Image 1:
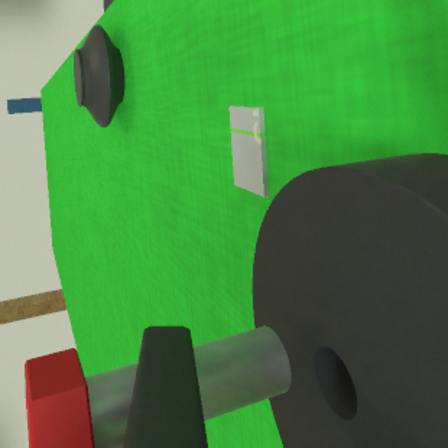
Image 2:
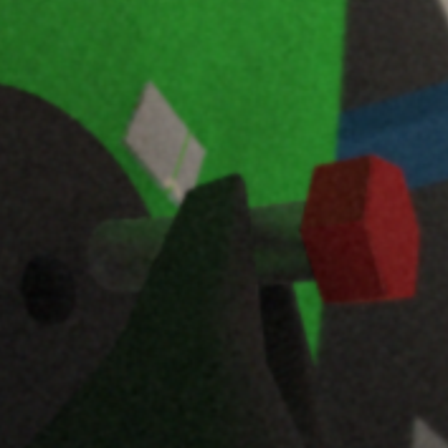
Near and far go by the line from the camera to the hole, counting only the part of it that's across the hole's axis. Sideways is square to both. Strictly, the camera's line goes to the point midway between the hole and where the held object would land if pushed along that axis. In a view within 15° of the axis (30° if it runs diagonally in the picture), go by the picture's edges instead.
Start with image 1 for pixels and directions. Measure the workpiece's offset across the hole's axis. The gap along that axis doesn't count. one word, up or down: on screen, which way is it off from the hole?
up
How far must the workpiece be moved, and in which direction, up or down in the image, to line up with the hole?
7 mm down
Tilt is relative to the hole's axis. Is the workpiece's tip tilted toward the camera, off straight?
No.
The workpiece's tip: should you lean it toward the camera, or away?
toward
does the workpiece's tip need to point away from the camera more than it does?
no
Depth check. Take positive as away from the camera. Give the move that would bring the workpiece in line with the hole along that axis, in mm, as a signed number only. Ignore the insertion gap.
-6
